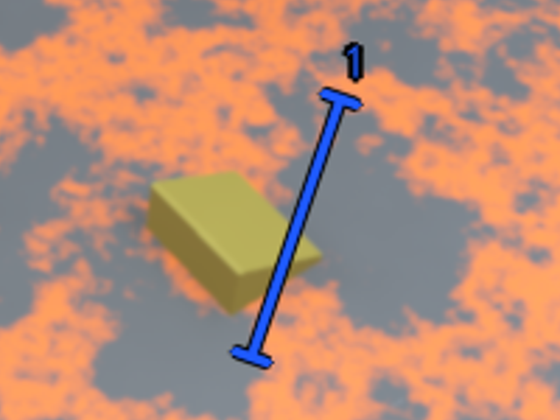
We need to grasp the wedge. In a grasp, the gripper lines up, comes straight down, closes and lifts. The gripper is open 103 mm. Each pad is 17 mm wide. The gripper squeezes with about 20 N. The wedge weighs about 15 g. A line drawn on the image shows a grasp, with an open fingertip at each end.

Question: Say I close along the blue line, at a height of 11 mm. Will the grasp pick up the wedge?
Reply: No.
